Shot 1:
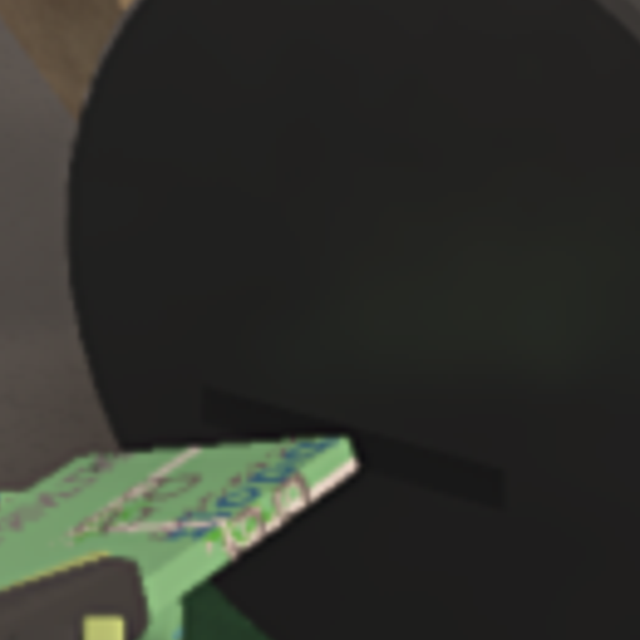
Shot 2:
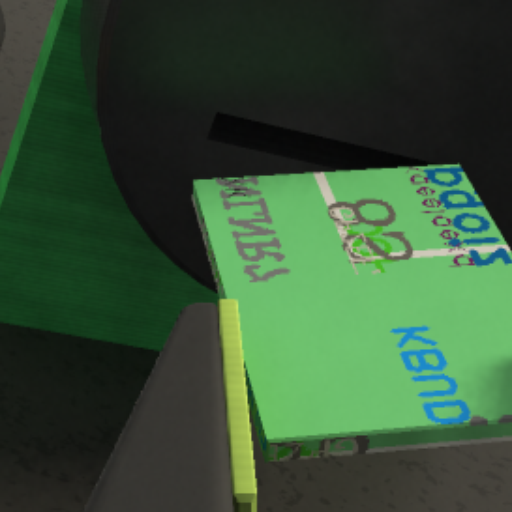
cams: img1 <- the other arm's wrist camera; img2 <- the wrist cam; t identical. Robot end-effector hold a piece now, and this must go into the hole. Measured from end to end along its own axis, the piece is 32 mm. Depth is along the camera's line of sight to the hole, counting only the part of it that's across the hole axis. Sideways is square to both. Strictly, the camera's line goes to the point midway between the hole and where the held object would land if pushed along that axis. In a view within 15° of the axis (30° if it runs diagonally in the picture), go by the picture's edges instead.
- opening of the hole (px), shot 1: (347,445)
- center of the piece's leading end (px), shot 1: (214,460)
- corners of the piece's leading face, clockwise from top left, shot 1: (81,456), (348,435), (358,466), (91,484)
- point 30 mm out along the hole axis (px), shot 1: (59,609)
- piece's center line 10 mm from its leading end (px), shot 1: (118,526)
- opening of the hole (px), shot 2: (331,153)
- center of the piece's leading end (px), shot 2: (326,180)
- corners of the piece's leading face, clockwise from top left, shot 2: (192,178), (458,162), (455,182), (192,198)
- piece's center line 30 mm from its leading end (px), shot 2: (429,417)
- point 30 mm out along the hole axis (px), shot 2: (440,332)
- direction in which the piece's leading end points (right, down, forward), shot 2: [-0.14, -0.48, 0.87]
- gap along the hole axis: 0.0096 m
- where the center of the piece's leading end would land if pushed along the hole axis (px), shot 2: (298,132)
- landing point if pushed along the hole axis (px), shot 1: (299,414)
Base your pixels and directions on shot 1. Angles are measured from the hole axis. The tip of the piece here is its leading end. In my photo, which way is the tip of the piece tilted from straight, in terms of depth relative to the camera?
Toward the camera
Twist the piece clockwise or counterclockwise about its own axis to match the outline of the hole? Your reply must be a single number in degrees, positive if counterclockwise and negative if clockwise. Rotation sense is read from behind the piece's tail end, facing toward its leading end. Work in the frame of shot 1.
-18
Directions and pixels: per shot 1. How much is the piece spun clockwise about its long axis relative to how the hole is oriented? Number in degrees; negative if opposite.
-18
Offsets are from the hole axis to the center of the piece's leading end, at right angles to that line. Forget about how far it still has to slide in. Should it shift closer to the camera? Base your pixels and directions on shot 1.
Yes
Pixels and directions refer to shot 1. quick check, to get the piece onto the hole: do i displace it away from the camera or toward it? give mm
toward the camera, 2.4 mm
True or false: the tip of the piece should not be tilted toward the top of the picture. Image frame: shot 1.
True
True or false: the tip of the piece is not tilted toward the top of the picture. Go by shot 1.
False
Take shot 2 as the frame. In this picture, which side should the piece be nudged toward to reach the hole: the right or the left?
It should be nudged toward the right.
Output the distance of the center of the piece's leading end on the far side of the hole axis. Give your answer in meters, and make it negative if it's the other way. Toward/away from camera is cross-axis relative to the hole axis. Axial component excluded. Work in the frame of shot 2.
-0.0038
